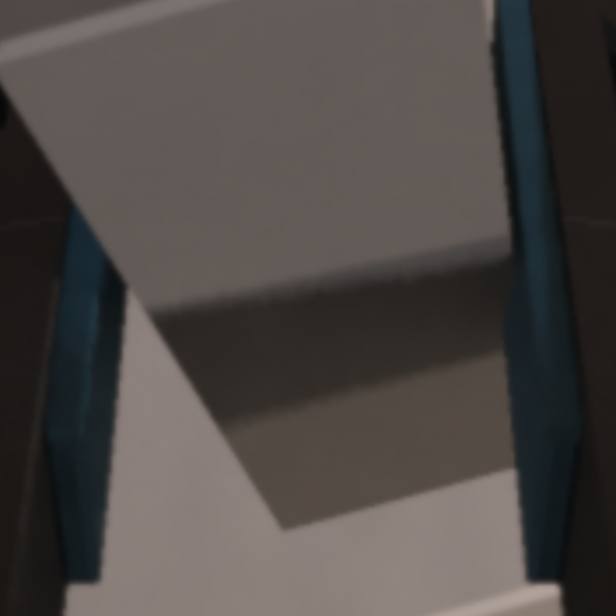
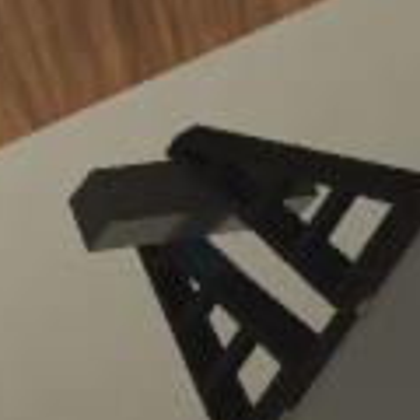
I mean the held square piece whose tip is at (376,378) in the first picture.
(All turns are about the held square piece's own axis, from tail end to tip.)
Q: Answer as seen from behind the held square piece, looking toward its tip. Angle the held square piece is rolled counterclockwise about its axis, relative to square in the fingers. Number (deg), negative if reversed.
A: 14

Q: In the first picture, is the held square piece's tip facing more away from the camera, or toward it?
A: Away

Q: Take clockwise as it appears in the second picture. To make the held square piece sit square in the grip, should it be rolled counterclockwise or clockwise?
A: Counterclockwise

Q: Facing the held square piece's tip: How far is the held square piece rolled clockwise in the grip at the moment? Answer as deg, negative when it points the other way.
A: 14

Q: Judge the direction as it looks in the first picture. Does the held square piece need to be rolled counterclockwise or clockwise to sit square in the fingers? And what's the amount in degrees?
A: 14 degrees clockwise
